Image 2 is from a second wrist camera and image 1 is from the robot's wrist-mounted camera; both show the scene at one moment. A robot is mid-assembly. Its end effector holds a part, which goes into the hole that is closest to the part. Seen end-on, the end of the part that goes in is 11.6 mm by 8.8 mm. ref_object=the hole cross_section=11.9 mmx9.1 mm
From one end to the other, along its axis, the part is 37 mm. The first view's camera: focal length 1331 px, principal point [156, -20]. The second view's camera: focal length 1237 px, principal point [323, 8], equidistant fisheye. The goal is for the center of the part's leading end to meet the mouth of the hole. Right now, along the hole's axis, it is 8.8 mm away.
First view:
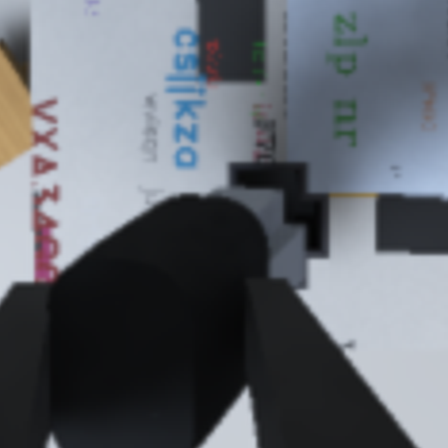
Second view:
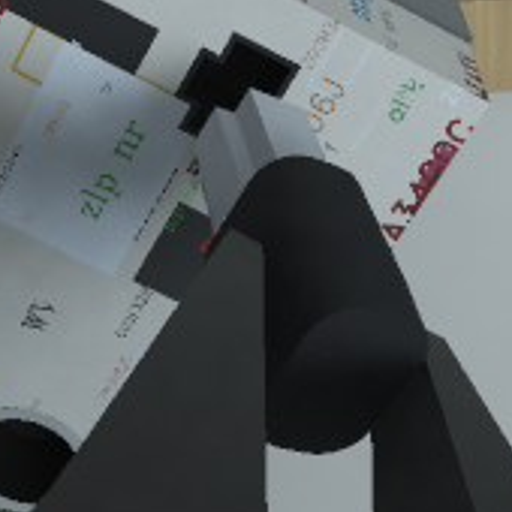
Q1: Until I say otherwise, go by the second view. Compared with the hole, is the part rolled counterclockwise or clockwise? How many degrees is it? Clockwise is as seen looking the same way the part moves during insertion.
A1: 0°
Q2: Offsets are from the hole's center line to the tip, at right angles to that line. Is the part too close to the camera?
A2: No.
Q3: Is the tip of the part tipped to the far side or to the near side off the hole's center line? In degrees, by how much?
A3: 7° to the near side
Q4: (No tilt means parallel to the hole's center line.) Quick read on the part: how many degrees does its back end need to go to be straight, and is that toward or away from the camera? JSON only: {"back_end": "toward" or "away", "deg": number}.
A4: {"back_end": "toward", "deg": 7}
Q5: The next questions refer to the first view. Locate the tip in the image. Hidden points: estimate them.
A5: [250, 246]
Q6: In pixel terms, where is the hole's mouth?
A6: [267, 225]
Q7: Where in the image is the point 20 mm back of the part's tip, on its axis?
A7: [188, 304]
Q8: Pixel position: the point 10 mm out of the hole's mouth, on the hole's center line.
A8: [269, 251]
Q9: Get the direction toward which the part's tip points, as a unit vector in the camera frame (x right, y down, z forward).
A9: [0.33, -0.06, 0.94]
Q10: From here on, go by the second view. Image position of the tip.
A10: [249, 140]
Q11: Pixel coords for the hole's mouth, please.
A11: [238, 97]
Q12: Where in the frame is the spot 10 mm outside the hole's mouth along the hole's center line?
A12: [234, 136]
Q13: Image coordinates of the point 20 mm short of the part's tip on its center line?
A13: [293, 259]
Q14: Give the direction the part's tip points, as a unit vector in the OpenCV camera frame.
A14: [-0.25, -0.46, 0.85]
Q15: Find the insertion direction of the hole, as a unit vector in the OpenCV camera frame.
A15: [-0.02, -0.34, 0.94]
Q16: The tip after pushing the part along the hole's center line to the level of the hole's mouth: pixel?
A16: [252, 106]
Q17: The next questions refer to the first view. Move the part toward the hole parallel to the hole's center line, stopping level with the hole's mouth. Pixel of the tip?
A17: [250, 223]
